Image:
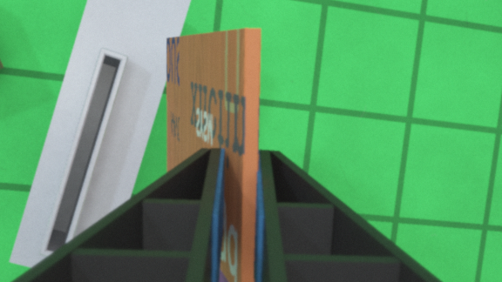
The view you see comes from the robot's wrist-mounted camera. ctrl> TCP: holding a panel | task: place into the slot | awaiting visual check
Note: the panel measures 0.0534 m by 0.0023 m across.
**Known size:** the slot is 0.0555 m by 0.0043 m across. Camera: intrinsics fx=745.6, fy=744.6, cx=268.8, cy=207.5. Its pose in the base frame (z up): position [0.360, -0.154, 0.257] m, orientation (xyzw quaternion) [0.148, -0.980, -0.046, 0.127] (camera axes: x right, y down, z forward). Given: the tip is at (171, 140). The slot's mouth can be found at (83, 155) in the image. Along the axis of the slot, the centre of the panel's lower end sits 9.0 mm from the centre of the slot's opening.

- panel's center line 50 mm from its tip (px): (201, 169)
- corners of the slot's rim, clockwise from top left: (105, 54), (121, 60), (62, 254), (46, 250)
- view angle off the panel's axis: 10°
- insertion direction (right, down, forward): [-0.24, -0.13, 0.96]
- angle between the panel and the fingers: 14°
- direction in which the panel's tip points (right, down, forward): [-0.25, -0.20, 0.95]
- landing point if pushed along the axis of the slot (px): (167, 139)
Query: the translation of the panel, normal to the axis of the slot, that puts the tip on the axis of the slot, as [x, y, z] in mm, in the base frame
[20.4, 11.0, 0.0]
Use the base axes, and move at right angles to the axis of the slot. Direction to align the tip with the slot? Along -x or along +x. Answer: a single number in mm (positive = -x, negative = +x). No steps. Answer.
-20.4
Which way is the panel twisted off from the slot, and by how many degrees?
Counterclockwise, 18°
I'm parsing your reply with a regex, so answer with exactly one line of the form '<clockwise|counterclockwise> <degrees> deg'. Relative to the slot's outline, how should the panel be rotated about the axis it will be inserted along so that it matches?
clockwise 18 deg
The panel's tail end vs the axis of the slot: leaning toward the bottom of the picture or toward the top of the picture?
down
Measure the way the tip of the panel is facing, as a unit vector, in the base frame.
[0.03, -0.07, -1.00]
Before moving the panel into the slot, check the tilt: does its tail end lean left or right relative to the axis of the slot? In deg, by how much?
right, 1°
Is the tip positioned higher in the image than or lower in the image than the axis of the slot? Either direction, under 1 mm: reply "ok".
higher
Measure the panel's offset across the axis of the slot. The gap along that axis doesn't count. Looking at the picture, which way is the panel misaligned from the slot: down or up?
Up
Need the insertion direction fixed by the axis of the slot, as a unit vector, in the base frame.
[0.00, 0.00, -1.00]
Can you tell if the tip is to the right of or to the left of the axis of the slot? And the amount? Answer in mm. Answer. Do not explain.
right, 22.8 mm
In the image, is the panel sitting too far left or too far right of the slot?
Right
